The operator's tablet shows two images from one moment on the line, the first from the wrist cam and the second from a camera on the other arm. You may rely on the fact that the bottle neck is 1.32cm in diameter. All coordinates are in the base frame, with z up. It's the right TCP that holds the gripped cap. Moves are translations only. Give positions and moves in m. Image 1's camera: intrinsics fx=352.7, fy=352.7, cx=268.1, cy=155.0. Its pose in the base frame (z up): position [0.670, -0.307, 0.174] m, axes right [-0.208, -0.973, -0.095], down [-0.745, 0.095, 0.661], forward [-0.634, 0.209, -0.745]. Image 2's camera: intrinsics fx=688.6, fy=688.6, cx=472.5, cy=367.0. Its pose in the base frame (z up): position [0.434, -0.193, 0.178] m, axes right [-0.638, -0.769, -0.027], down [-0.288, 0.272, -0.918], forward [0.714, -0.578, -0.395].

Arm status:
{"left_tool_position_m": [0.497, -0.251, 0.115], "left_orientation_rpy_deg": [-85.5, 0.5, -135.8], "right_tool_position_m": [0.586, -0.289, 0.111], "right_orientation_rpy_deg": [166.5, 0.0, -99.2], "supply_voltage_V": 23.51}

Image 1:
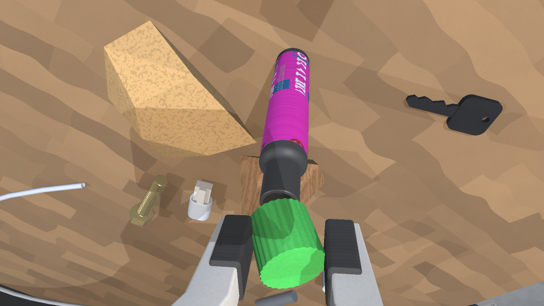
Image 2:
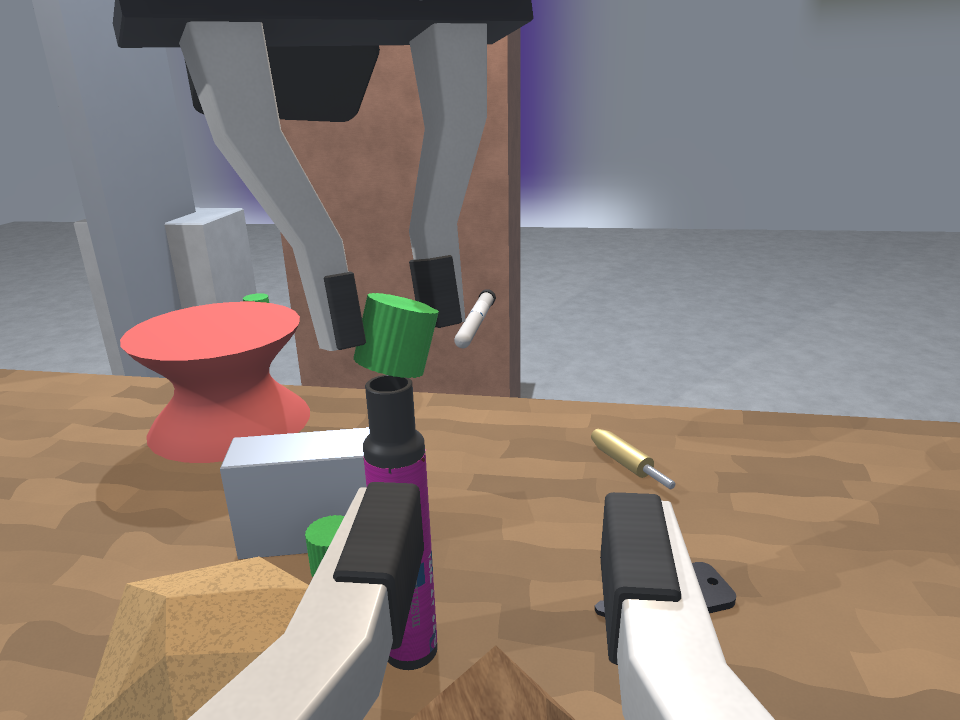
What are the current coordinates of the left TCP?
[0.497, -0.251, 0.115]
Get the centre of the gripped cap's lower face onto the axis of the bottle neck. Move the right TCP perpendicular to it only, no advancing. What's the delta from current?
[0.001, 0.000, 0.000]
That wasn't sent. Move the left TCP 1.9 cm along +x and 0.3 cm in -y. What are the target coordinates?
[0.516, -0.254, 0.115]
